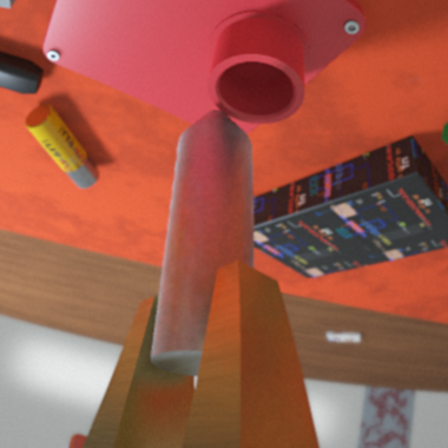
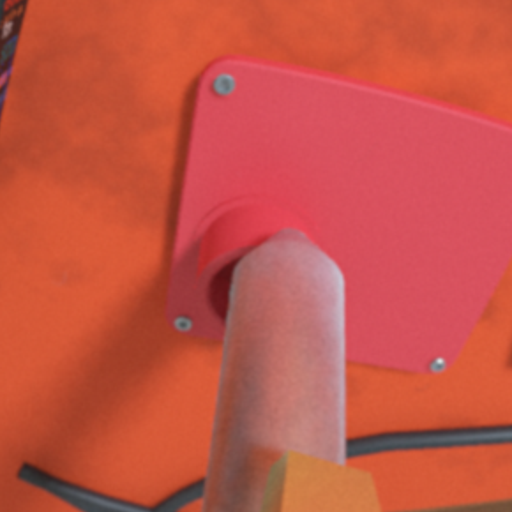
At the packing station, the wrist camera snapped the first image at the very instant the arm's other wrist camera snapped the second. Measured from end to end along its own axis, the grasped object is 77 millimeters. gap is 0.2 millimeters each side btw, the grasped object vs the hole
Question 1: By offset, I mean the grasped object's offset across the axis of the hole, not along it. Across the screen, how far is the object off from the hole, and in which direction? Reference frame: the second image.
7.4 mm to the right
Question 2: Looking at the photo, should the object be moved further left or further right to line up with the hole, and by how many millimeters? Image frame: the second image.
Further left, 7.4 mm
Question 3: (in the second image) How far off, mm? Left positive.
-7.4 mm
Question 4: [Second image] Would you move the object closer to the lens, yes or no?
No
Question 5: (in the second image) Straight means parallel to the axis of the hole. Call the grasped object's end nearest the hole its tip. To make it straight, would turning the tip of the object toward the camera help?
No
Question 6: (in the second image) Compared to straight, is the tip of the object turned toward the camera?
Yes
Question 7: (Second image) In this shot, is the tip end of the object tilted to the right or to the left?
It's tilted to the right.
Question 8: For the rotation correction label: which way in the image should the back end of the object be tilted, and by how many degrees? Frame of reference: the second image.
Right, 4°
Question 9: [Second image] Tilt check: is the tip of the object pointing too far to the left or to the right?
right
